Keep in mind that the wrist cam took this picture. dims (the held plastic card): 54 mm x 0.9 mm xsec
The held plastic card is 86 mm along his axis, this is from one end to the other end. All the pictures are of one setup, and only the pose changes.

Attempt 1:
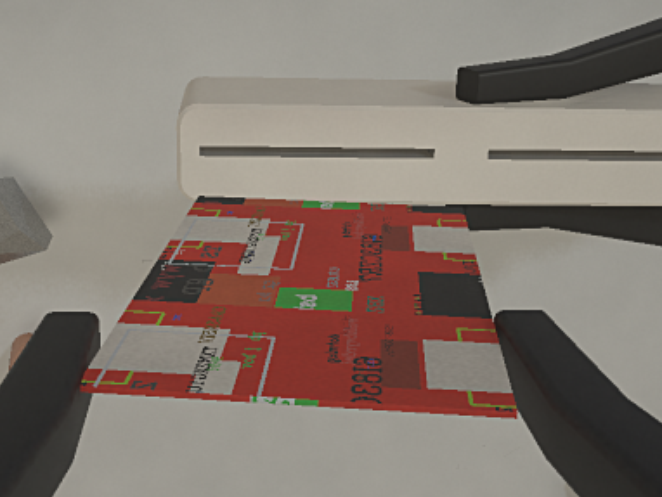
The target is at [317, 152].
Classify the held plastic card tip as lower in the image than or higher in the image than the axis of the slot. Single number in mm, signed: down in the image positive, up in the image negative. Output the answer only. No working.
3

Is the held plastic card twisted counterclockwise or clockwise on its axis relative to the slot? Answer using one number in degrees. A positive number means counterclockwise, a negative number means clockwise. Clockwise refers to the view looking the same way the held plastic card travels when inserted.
0

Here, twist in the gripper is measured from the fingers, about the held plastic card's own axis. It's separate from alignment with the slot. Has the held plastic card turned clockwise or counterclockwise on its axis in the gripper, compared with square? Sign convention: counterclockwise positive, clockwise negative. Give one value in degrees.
0

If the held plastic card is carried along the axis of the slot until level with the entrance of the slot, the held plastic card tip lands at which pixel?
[316, 164]

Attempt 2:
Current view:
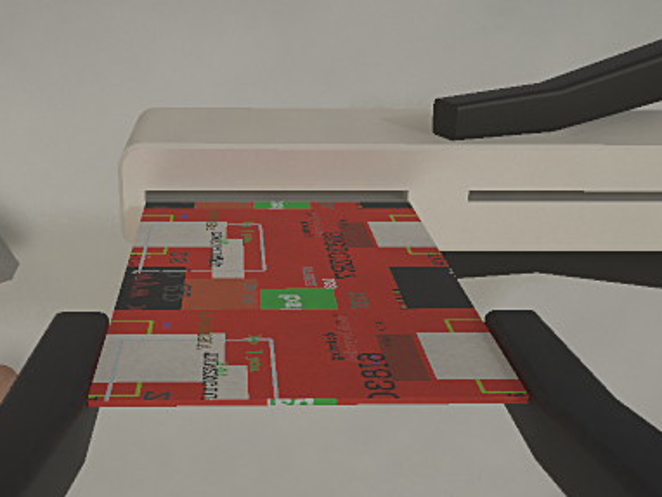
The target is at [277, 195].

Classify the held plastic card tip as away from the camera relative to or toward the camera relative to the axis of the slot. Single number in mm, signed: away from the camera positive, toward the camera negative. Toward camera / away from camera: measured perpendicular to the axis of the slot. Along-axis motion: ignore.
0

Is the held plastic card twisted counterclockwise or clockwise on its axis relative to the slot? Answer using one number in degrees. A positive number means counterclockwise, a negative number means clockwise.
0

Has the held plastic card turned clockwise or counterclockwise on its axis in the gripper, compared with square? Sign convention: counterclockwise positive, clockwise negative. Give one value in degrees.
0

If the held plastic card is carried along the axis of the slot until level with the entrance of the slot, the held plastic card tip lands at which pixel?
[277, 195]

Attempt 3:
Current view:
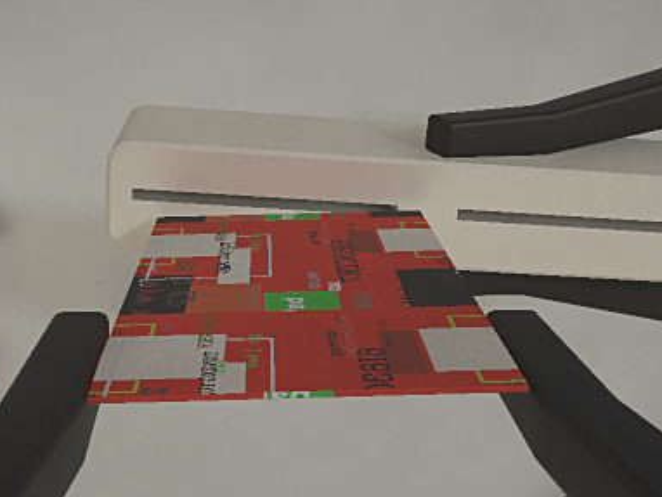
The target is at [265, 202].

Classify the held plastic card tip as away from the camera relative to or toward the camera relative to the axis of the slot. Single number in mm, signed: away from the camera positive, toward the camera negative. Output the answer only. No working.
3

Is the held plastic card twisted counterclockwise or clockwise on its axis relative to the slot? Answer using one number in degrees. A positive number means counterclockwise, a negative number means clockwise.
6

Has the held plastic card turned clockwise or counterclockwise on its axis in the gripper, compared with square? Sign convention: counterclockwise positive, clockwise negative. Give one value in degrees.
2

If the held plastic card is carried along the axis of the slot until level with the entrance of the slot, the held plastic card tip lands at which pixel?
[288, 211]

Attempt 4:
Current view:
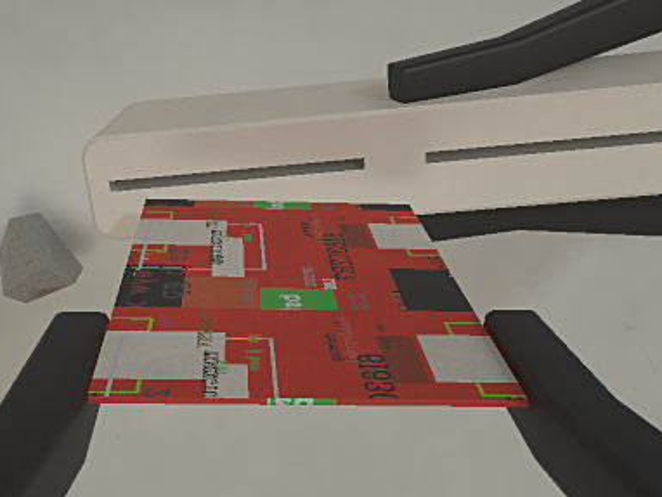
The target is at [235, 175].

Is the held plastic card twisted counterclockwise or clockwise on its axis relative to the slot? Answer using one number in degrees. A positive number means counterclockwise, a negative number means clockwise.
-8

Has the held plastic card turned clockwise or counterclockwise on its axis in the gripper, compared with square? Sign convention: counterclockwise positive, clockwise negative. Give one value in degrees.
-1

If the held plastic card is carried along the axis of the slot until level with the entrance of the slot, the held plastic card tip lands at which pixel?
[281, 188]

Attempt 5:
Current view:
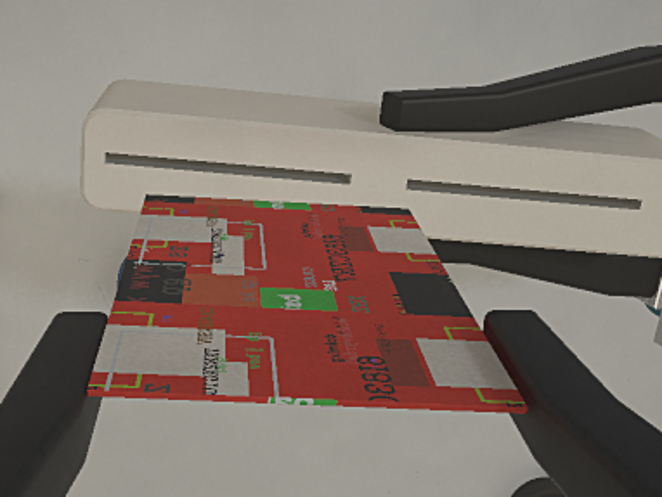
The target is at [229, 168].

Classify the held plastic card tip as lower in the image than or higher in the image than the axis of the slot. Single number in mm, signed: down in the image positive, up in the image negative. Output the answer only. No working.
2

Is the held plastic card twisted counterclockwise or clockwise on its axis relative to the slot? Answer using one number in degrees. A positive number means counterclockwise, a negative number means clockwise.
2

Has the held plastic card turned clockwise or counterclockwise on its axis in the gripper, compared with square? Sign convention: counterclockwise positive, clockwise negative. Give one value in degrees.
-3

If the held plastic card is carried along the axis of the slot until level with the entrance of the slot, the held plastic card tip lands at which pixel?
[274, 176]

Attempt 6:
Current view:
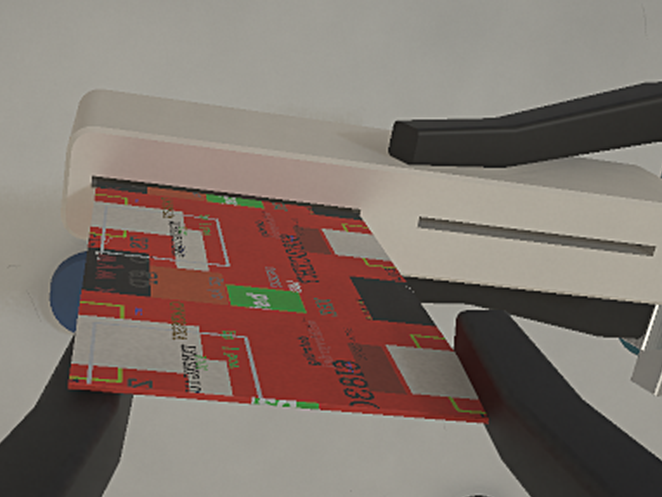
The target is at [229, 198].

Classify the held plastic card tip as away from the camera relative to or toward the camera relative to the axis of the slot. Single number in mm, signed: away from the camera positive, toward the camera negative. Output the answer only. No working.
0

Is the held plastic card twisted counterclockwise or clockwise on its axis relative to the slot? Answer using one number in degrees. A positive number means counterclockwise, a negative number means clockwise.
0

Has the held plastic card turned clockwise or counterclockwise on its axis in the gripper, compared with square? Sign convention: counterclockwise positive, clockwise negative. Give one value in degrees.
-9

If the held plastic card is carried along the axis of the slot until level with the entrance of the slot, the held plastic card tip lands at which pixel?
[230, 199]

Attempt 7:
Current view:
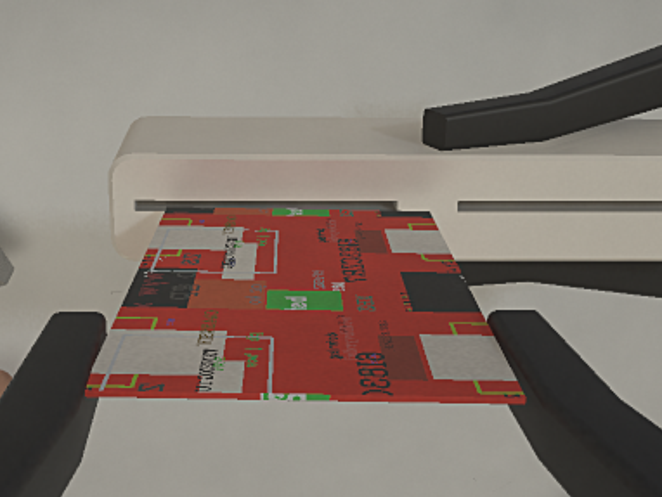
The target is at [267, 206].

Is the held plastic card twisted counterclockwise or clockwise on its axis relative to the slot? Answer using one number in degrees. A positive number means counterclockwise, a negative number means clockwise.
0

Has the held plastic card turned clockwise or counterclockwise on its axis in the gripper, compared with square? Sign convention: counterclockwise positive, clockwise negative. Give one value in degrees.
0

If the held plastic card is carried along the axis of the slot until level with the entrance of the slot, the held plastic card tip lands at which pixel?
[296, 203]

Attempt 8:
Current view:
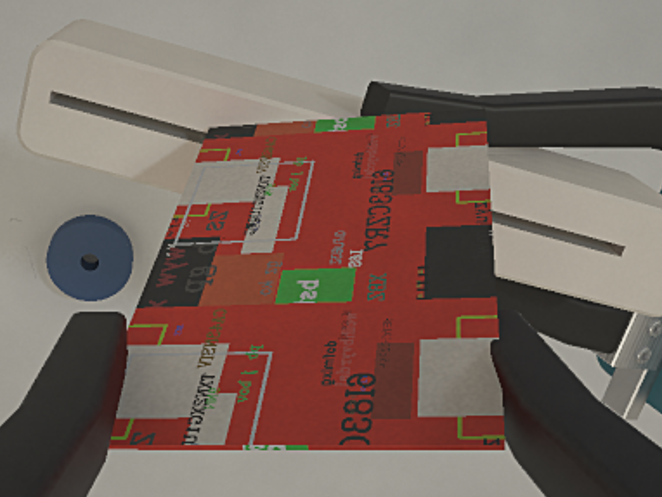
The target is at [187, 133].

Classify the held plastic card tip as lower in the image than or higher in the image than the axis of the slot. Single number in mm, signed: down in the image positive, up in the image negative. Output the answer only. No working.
-4

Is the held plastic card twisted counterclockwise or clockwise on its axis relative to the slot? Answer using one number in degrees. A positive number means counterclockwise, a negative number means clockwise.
24

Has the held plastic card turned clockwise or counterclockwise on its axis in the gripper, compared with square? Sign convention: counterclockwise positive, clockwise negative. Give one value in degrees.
10

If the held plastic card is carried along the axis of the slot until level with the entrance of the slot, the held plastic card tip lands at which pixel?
[340, 113]
